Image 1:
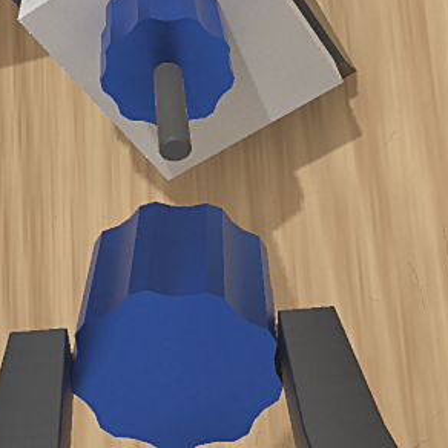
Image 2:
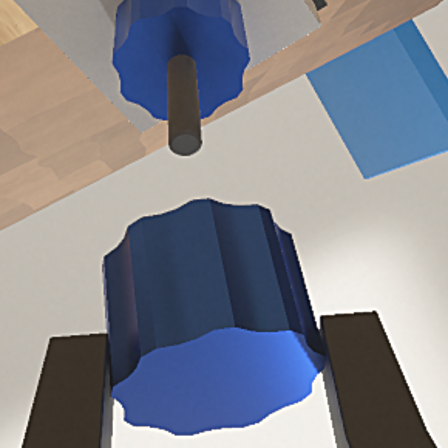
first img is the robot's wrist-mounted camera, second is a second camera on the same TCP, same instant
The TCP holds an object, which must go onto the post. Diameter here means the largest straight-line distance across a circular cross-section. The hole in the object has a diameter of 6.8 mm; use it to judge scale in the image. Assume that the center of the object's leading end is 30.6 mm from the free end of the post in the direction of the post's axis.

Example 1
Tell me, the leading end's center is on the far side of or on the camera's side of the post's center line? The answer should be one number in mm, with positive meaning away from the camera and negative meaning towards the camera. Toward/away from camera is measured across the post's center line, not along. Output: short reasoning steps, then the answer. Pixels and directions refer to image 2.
Image 2: leading end at (198, 258), post at (185, 145)
Image 1: leading end at (179, 276), post at (175, 150)
Let g be the gap along the axis, d the offset away from image 2's camera, and s the offset to the right in image 2
s ≈ 1.2 mm
In image 2 it looks 18.0 mm out along the axis: 0.63 g + 0.78 d = 18.0
In image 1 it looks 20.6 mm out along the axis: 0.63 g - 0.78 d - 0.04 s = 20.6
Solving: g = 30.7 mm, d = -1.7 mm
So: -1.7
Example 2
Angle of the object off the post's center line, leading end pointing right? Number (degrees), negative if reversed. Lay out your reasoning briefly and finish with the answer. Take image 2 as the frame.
Leading end at (198, 258)
20 mm back along its center line: (219, 377)
If it were straight, that would be at (205, 366)
The difference has a component of 13.9 px right
At about 7.16 px/mm, that's 13.9 / 7.16 = 1.9 mm
Its tail end leans asin(1.9 / 20) = 5° that way, so its leading end points left
So: -5
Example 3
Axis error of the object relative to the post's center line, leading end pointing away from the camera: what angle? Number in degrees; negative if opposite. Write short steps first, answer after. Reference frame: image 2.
If it were straight, the object would be seen about 47° from end-on
It's seen about 56° from end-on
Its tail end leans 56 - 47 = 9° away from the camera, so its leading end points towards the camera
So: -9
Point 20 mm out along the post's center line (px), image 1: (182, 222)
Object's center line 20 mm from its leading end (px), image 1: (175, 368)
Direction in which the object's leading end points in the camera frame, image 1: [0.04, -0.40, 0.91]
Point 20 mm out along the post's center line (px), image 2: (189, 219)
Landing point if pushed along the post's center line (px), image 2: (191, 137)
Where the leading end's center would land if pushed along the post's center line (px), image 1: (169, 158)
